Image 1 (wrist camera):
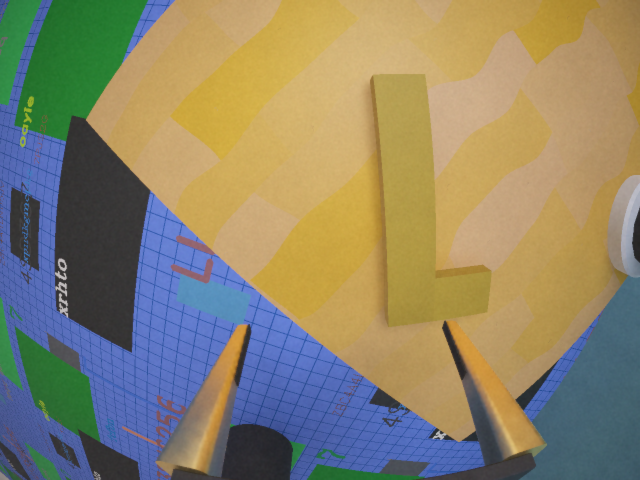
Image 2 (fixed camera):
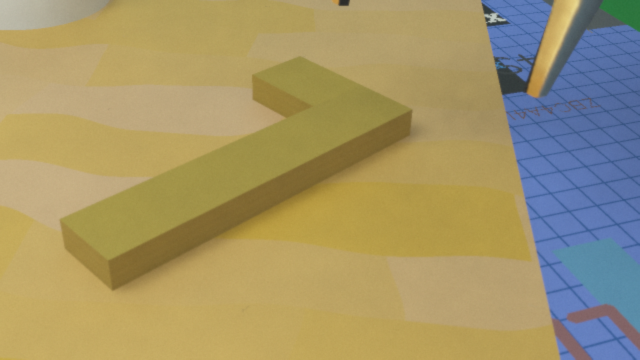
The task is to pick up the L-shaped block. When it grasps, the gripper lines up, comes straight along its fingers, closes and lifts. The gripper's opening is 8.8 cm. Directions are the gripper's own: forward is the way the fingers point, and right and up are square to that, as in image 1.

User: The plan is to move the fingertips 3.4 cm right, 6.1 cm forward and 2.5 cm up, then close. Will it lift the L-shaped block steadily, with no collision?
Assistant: Yes

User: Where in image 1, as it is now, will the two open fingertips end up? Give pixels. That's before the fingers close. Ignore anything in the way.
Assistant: [325, 218] and [470, 218]
